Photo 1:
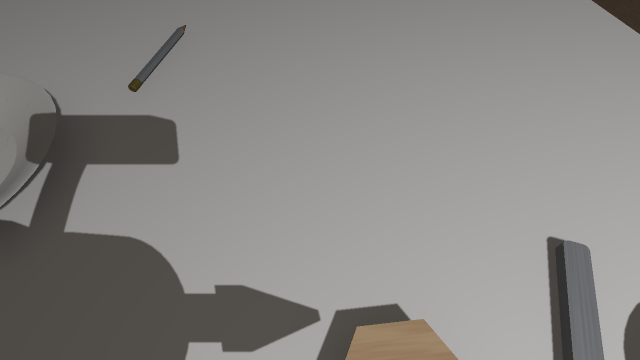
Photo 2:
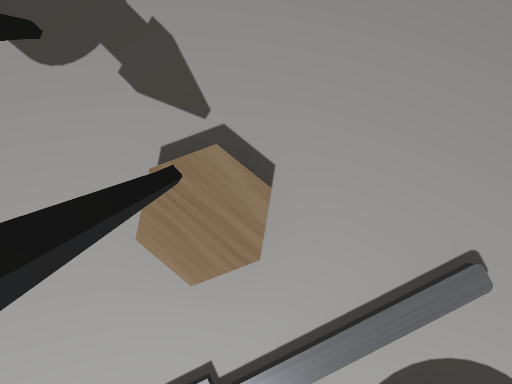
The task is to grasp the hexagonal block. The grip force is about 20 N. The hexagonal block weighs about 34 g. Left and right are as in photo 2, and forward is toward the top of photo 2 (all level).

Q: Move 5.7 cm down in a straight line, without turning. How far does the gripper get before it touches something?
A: About 3.1 cm
